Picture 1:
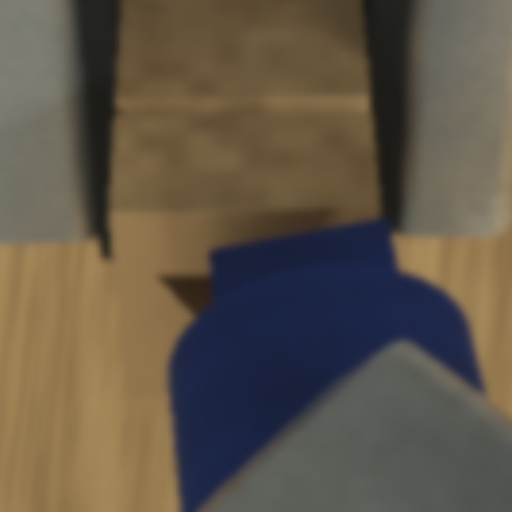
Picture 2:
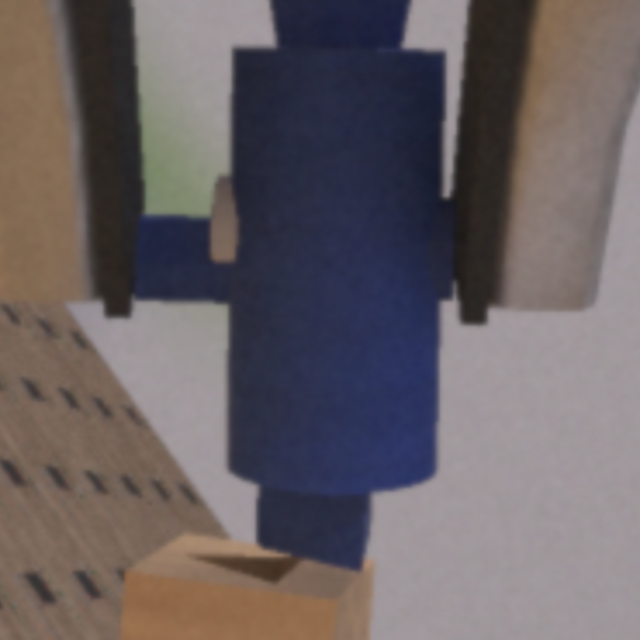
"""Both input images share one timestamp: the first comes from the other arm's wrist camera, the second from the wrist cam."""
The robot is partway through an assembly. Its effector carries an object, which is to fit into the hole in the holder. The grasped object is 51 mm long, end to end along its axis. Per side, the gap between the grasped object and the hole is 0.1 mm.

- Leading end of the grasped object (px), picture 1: (304, 264)
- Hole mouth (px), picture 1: (246, 308)
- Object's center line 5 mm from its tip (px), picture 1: (316, 336)
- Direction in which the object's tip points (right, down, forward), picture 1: [-0.11, -0.69, 0.71]
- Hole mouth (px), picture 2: (255, 565)
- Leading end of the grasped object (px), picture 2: (329, 551)
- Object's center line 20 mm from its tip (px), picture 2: (334, 293)
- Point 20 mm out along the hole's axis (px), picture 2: (275, 313)
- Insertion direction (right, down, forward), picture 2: [-0.08, 1.00, -0.01]
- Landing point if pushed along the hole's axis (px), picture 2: (327, 585)
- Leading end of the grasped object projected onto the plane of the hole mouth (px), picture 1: (302, 230)

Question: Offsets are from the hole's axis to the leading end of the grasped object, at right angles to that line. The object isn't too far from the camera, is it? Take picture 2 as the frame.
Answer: No, it isn't.

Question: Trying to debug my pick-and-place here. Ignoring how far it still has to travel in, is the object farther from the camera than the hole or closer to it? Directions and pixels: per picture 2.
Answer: Closer

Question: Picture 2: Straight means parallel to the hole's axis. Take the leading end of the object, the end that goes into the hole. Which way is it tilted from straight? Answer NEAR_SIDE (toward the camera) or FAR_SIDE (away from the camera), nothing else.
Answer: FAR_SIDE

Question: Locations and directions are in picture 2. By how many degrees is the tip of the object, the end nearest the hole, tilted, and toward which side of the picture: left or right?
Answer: 3° to the right

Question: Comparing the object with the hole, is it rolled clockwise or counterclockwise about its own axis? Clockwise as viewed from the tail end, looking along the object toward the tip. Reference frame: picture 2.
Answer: Counterclockwise

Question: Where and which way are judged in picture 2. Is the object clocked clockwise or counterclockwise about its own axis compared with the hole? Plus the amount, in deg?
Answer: Counterclockwise, 8 degrees
